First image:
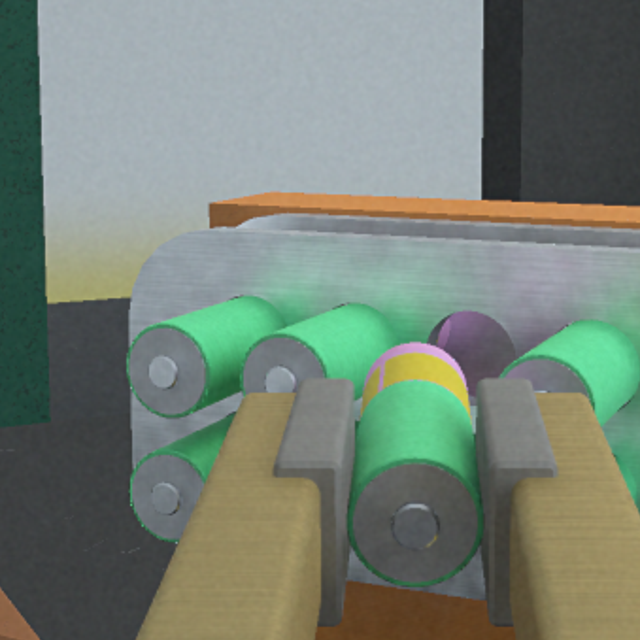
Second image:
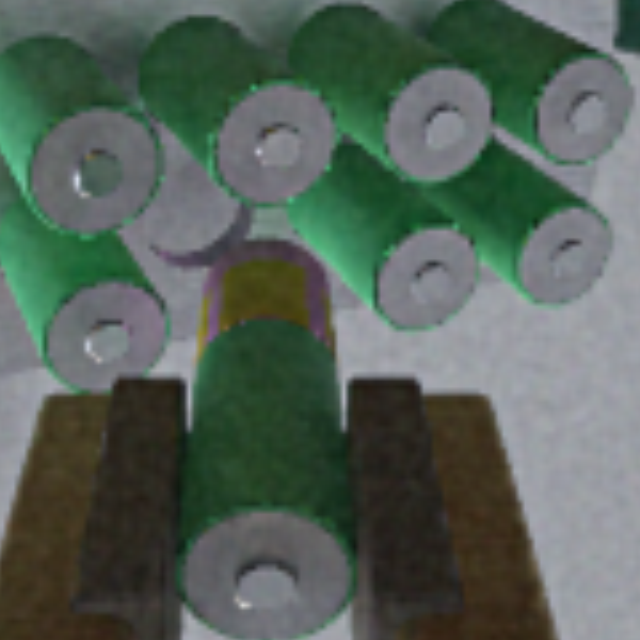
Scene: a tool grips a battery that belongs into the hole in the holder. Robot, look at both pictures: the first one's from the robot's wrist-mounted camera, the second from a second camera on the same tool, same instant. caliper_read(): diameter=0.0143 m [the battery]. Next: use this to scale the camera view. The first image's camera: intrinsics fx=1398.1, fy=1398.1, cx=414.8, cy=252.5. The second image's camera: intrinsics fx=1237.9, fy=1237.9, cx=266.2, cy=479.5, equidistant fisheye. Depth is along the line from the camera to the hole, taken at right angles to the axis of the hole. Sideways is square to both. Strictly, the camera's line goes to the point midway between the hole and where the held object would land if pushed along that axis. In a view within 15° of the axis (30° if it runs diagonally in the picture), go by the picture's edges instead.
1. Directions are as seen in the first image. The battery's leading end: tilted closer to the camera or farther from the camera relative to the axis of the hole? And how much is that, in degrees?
farther, 17°
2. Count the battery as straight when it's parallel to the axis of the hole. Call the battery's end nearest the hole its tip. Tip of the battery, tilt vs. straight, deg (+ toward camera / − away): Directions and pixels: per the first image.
-17°
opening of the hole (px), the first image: [470, 358]
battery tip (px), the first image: [415, 392]
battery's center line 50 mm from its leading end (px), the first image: [415, 523]
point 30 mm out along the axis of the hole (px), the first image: [396, 401]
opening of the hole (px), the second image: [200, 216]
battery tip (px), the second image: [266, 295]
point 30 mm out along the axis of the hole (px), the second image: [289, 324]
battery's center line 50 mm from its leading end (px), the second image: [266, 579]
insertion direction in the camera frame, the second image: [-0.36, -0.56, 0.75]
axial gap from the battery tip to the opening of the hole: 23 mm
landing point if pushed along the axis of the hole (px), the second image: [200, 214]
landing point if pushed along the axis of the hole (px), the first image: [470, 359]
